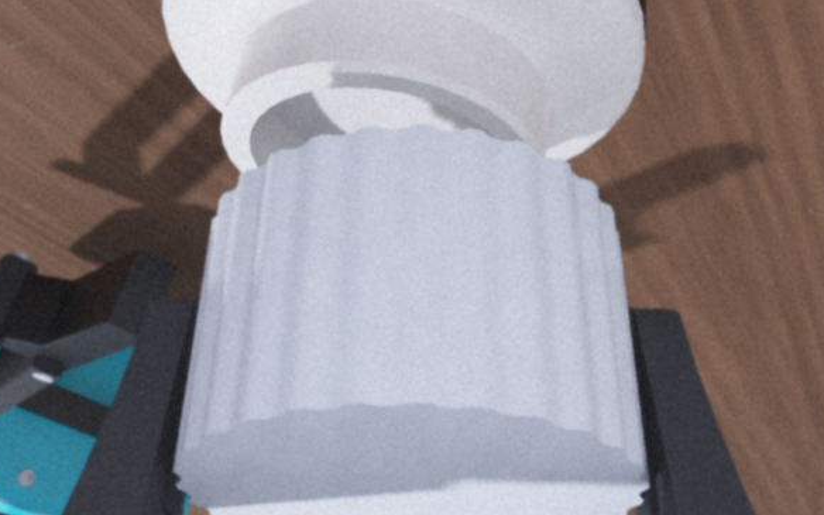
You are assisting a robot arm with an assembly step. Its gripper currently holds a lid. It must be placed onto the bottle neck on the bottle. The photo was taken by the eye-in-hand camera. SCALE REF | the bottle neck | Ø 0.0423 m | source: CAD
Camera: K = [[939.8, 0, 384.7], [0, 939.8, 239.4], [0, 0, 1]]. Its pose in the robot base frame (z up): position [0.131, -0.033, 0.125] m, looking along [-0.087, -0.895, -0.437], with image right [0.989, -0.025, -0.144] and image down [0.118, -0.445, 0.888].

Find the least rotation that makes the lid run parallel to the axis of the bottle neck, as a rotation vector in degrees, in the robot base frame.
[6, -7, 0]

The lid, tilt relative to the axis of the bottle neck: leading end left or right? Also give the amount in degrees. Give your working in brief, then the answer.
Leading end at x=413, y=252
20 mm back along its center line: x=410, y=409
If it were straight, that would be at x=389, y=414
The difference has a component of 19.2 px right
At about 9.11 px/mm, that's 19.2 / 9.11 = 2.1 mm
Its rear end leans asin(2.1 / 20) = 6° that way, so its leading end points left
Answer: Left, 6 degrees

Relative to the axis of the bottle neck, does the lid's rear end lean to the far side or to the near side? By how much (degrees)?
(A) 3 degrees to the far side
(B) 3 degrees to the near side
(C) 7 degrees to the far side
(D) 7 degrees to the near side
D

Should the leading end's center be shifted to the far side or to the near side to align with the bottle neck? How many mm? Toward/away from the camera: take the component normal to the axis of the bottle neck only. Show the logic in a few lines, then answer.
Leading end at x=413, y=252, bottle neck at x=380, y=167
Gap along the axis ≈ 13.3 mm
Pushed straight on, it lands at x=427, y=158
Its miss has a component of 15.6 px to the near side
Scale that way ≈ 3.99 px/mm
Offset = 15.6 / 3.99 = 3.9 mm
Answer: Far side, 3.9 mm

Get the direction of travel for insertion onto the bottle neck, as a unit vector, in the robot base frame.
[0.00, 0.00, -1.00]

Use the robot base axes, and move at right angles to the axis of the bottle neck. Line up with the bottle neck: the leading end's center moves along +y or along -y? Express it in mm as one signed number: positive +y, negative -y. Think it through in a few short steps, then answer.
Move right ≈ -5.7 mm, along [1.00, -0.09, 0.00]
Move to the far side ≈ 3.9 mm, along [-0.09, -1.00, 0.00]
y: -5.7 × -0.09 + 3.9 × -1.0 = -3.4 mm
Answer: -3.4

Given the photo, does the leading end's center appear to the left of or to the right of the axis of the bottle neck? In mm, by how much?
Right, 5.7 mm

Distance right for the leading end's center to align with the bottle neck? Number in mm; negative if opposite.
-5.7

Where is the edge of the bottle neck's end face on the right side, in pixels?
x=534, y=191

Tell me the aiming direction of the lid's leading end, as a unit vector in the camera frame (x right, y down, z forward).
[0.03, -0.84, 0.54]

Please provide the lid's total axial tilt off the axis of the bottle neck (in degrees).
9 degrees
